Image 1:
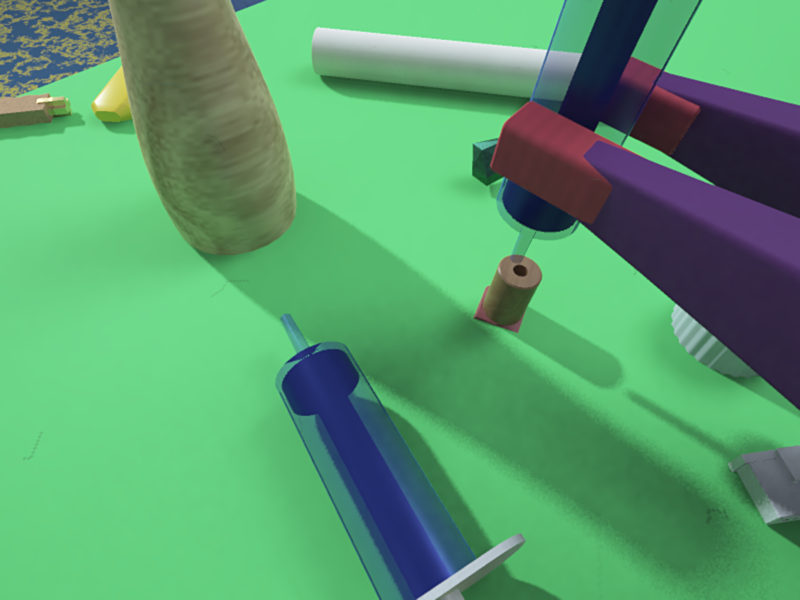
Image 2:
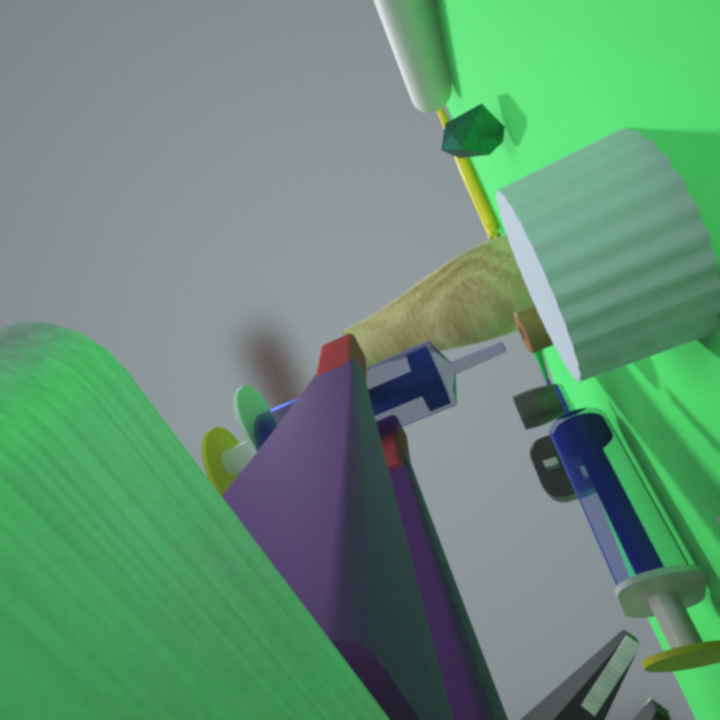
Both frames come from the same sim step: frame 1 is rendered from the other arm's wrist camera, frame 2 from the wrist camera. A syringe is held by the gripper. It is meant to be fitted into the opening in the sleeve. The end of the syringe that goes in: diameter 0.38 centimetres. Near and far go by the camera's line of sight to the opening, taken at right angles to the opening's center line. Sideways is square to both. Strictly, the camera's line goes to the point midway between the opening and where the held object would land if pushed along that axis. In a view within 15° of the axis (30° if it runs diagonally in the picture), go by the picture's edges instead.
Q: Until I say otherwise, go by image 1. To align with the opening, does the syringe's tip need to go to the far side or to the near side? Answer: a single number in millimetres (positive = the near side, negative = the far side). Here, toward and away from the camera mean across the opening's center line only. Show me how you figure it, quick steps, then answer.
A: Image 1: tip at [516, 259], opening at [520, 270]
Image 2: tip at [504, 346], opening at [522, 333]
Let g be the gap along the axis, d the offset away from image 1's camera, and s the offset to the right in image 1
s ≈ -2.3 mm
In image 1 it looks 2.2 mm out along the axis: 0.69 g + 0.73 d + 0.01 s = 2.2
In image 2 it looks 5.8 mm out along the axis: 0.99 g - 0.03 d - 0.13 s = 5.8
Solving: g = 5.5 mm, d = -2.1 mm
Final answer: -2.1
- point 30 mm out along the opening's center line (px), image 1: [560, 185]
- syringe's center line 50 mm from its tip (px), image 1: [595, 79]
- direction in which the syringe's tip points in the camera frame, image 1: [-0.10, 0.58, 0.81]
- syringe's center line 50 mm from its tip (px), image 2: [341, 415]
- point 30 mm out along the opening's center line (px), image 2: [419, 377]
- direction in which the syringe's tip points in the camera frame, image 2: [0.90, -0.40, -0.18]
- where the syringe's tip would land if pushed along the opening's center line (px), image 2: [523, 338]
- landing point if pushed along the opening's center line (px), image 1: [510, 272]
